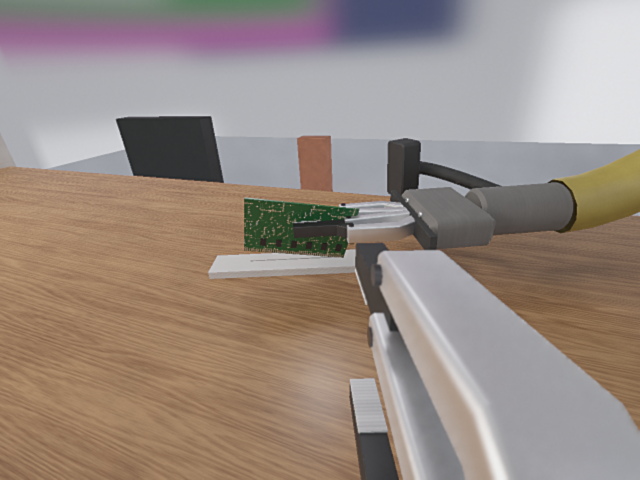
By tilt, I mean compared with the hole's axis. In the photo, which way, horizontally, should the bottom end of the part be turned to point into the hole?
Right
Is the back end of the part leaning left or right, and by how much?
Right, 10°
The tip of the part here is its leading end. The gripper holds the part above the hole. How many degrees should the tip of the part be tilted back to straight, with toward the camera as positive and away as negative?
+19°
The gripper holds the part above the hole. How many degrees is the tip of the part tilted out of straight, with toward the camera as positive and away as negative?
-19°
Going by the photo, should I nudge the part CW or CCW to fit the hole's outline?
Nudge it 4° CW.
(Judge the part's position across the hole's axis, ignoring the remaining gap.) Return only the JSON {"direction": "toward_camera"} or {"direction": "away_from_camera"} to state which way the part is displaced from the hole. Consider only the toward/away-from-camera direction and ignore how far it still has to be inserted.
{"direction": "toward_camera"}
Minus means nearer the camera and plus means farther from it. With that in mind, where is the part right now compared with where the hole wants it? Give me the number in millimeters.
-22.4 mm
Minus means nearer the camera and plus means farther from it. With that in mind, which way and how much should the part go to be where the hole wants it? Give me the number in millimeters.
+22.4 mm
